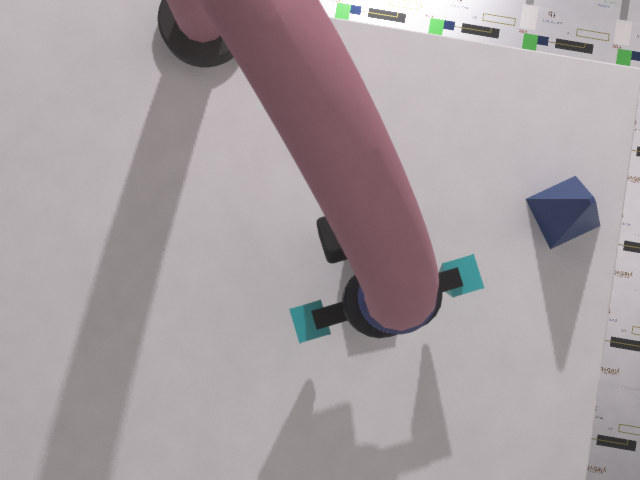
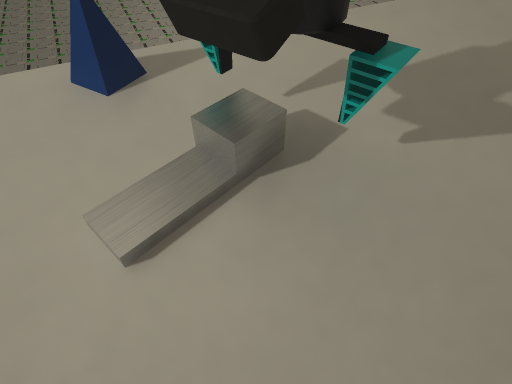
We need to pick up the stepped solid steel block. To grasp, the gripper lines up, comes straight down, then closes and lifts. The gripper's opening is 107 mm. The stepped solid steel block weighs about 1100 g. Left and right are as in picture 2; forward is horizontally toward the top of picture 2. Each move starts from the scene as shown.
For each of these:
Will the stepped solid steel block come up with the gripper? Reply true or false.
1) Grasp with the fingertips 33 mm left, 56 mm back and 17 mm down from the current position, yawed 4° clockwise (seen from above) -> true
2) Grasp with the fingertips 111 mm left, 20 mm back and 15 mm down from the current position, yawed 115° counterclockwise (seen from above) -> false
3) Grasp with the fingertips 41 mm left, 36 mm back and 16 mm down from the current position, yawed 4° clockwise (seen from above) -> true
